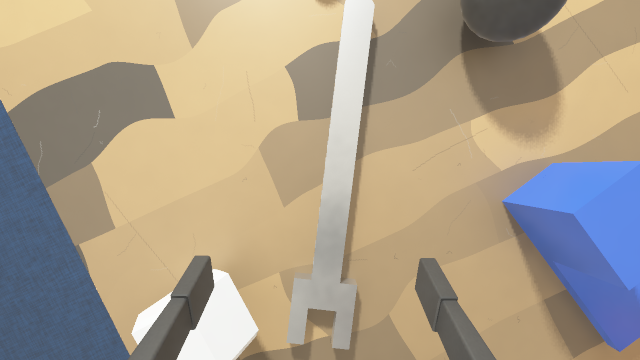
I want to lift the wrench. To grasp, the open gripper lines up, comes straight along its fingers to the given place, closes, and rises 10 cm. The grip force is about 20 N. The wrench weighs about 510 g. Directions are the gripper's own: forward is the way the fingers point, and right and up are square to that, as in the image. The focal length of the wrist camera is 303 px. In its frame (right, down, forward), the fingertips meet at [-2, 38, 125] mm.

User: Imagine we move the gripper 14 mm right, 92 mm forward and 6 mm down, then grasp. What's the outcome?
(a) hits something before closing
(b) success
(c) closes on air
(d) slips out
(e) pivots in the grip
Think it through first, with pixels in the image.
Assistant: Open fingertips: [276, 192] and [396, 193]
Their height above the table: 8 mm
Way in: clear.
The fingers overlap it by 7 mm from their tips.
Width at the pads: 21 mm
Once gripped, the pads press on it about 5° from head-on.
Weight: about 510 g
Center of mass: [336, 190]
The pads can hold that.
Answer: b

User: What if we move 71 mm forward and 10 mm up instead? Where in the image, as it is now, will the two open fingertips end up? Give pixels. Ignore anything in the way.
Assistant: [248, 182] and [384, 184]

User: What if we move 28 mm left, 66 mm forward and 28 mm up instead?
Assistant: [195, 155] and [340, 158]

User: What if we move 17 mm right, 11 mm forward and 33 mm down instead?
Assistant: [263, 311] and [435, 312]

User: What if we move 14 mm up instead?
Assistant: [209, 243] and [421, 245]

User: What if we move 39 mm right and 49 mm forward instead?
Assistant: [311, 215] and [460, 216]

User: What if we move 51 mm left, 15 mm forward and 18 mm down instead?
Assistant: [119, 279] and [296, 281]

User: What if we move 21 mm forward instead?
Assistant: [227, 242] and [403, 244]
